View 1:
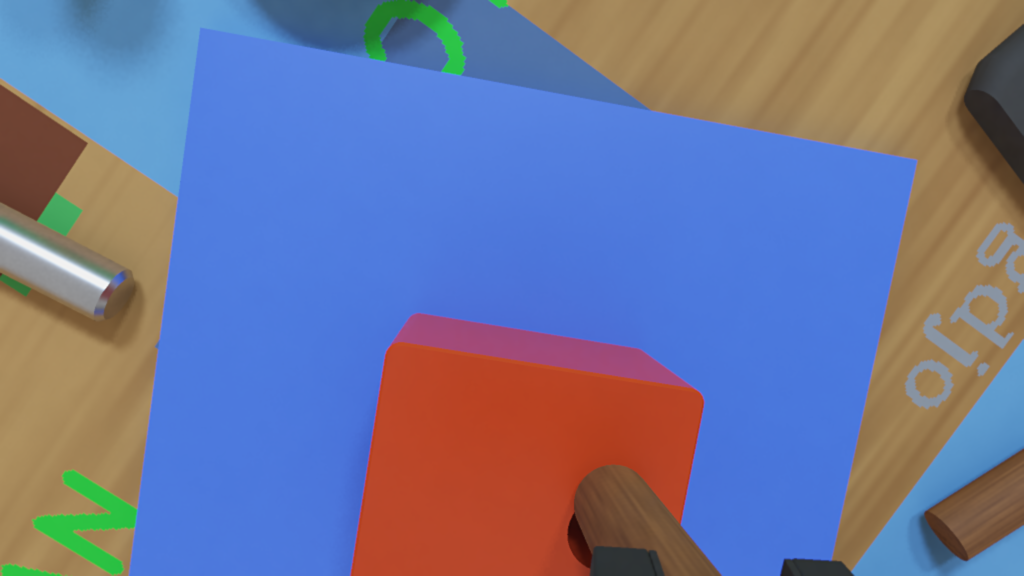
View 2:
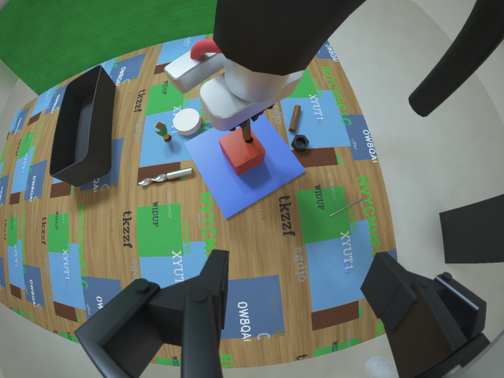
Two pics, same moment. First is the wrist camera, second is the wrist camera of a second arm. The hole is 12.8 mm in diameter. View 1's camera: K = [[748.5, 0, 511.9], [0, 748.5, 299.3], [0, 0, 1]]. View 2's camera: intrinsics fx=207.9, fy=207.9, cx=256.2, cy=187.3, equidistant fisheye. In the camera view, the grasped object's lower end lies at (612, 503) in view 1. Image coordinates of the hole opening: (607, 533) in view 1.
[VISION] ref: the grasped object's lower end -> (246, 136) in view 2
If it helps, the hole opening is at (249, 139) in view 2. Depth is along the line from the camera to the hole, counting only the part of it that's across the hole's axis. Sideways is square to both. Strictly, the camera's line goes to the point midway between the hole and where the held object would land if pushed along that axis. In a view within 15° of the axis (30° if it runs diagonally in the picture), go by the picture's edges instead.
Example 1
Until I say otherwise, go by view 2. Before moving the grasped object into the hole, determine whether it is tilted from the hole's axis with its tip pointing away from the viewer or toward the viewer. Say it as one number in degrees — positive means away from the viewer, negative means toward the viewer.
-2
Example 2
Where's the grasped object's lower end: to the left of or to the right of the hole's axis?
Left
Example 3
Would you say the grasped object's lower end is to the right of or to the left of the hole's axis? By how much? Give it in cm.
Left, 0.30 cm
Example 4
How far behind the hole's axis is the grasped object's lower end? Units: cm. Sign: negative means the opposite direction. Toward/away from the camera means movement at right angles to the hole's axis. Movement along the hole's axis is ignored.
0.46
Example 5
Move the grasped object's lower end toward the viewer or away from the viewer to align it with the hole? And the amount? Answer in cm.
Toward, 0.46 cm
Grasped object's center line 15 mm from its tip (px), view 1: (633, 538)
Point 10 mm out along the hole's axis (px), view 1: (619, 561)
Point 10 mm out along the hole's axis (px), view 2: (249, 136)
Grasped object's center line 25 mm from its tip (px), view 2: (246, 127)
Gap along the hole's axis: 0.14 cm
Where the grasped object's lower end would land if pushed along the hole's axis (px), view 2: (246, 136)
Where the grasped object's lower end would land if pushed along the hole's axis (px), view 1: (610, 499)
